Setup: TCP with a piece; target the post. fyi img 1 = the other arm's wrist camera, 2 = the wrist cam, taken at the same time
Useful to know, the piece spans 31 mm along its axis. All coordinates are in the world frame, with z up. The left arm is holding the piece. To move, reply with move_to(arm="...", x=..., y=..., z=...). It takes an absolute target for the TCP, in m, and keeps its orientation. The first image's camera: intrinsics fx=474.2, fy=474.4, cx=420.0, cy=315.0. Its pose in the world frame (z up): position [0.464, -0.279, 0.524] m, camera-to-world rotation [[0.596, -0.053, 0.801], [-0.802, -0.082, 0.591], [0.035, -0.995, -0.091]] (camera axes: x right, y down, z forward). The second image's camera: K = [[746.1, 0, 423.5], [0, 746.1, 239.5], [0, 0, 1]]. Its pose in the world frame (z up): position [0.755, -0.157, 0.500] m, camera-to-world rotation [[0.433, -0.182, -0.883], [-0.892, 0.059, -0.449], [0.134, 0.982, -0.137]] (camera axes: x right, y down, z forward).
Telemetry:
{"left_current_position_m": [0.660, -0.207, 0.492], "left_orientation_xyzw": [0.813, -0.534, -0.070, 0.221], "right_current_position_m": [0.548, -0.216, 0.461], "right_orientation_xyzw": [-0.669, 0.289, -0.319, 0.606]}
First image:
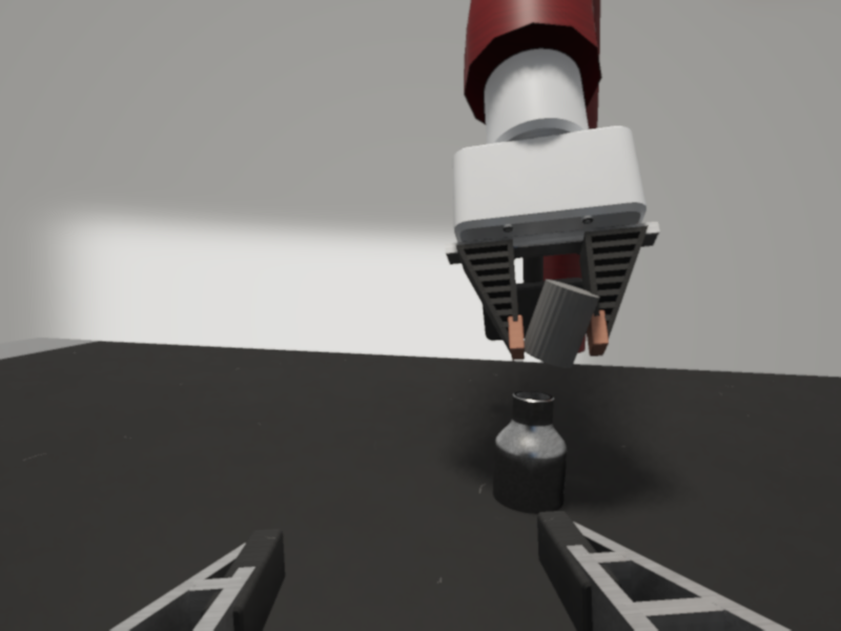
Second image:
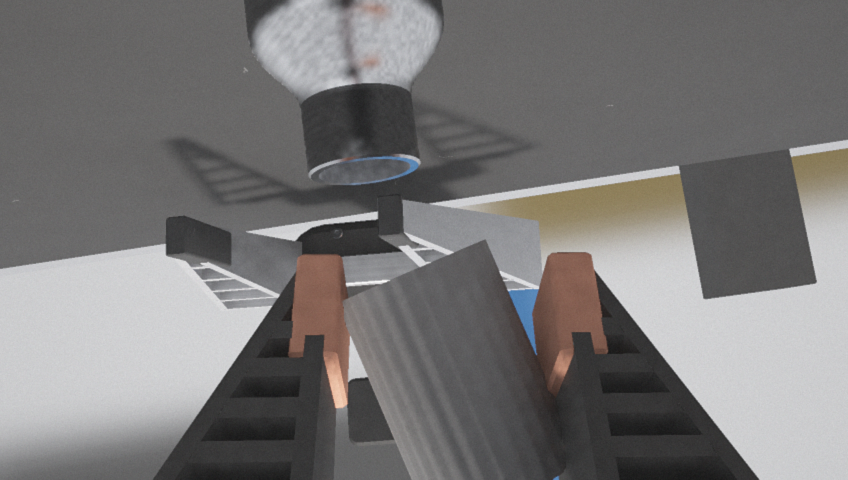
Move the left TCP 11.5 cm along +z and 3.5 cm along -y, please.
move_to(arm="left", x=0.660, y=-0.242, z=0.607)

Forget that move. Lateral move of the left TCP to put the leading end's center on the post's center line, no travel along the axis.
move_to(arm="left", x=0.653, y=-0.205, z=0.492)
